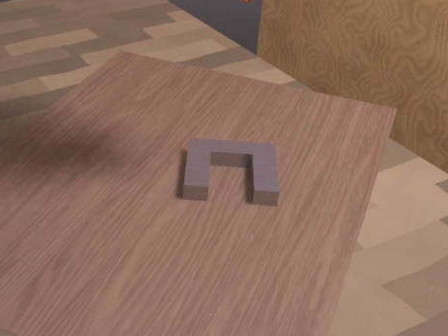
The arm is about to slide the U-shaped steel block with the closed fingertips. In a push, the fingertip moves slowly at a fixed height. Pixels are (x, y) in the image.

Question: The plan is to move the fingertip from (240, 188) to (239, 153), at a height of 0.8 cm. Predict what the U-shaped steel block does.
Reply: It slides, and turns counterclockwise by about 10° (seen from above).
